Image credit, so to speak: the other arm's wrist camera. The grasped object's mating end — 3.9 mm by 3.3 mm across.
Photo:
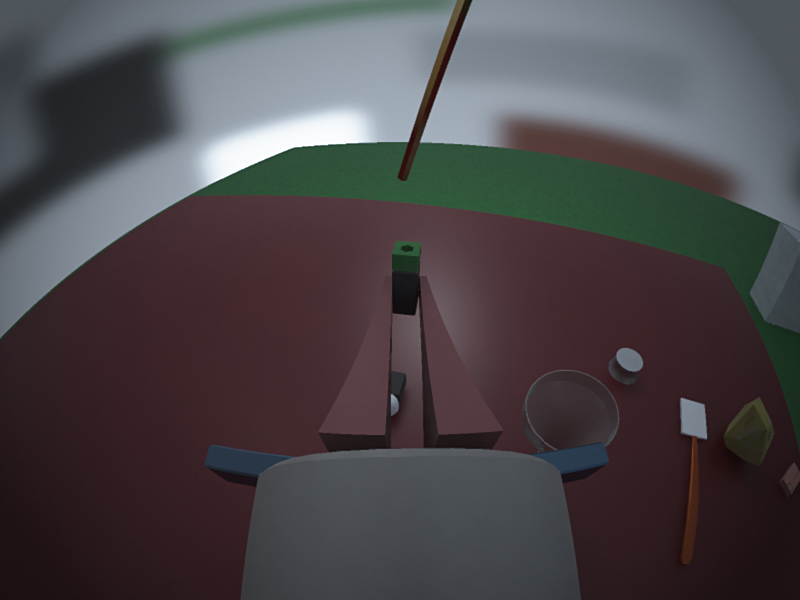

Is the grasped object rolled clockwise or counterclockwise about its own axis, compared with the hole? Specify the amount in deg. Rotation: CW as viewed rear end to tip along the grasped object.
Can't tell exactly from this view: somewhere between 8° clockwise and 31° counterclockwise. I'd look again from closer, or from another side.
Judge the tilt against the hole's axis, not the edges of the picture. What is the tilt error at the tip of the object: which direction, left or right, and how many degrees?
Left, 13°
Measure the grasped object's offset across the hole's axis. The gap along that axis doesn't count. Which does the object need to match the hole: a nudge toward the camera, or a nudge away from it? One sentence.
It needs a nudge toward the camera.
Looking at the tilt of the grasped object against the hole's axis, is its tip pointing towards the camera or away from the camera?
Away
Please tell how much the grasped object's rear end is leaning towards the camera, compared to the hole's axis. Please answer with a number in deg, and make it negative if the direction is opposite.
22
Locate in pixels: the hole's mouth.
(407, 248)
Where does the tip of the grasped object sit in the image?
(402, 178)
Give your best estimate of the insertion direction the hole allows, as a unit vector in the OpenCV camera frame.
[-0.01, 0.79, 0.62]
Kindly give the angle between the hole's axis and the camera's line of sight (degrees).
61
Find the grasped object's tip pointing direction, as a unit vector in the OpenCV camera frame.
[-0.23, 0.47, 0.85]
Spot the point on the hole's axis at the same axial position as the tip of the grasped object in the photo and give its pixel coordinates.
(408, 197)
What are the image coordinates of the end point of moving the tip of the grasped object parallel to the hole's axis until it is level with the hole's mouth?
(401, 222)
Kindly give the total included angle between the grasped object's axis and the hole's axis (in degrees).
26
